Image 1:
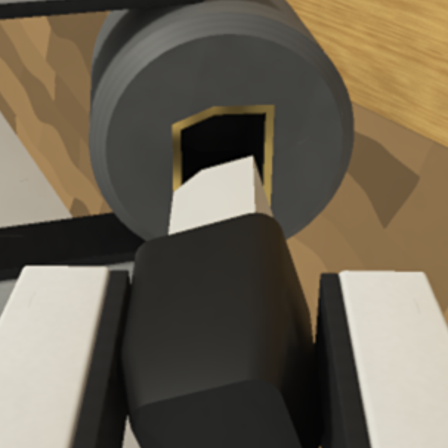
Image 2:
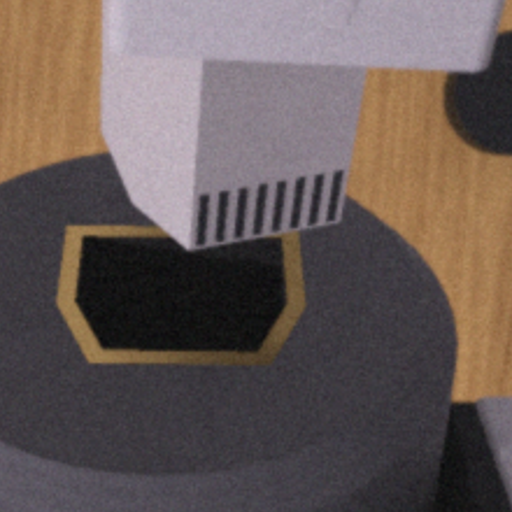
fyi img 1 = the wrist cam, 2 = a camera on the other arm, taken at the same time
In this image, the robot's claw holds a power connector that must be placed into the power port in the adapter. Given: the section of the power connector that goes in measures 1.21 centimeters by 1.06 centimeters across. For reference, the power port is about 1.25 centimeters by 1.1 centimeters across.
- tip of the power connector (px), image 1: (225, 208)
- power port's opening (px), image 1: (222, 158)
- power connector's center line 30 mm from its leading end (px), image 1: (223, 369)
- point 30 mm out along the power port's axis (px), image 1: (259, 281)
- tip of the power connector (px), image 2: (232, 175)
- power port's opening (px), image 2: (181, 291)
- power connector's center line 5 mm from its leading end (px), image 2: (239, 103)
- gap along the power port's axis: 8.7 mm
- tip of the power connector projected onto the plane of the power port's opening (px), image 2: (228, 299)
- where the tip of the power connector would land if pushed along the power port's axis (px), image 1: (217, 178)
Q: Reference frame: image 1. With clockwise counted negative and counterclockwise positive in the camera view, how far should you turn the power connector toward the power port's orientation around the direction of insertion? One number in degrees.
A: -19°
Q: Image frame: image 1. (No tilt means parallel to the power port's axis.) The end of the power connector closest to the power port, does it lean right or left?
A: It leans right.
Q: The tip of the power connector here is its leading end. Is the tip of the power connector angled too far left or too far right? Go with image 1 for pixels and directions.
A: Too far right
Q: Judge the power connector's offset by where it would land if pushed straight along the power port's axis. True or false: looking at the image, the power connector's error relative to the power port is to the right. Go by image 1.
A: False
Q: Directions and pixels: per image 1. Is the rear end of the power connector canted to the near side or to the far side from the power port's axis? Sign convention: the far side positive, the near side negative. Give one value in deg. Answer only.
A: 1
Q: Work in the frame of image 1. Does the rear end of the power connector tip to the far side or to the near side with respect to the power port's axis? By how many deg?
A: far side, 1°
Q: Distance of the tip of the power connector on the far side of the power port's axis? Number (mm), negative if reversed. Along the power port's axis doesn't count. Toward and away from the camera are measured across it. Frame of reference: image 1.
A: 2.5
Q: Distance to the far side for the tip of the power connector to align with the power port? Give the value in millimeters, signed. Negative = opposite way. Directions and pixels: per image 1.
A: -2.5
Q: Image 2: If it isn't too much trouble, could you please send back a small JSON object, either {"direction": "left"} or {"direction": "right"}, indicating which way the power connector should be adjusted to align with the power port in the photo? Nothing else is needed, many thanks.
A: {"direction": "left"}
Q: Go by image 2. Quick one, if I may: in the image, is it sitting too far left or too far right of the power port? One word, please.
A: right
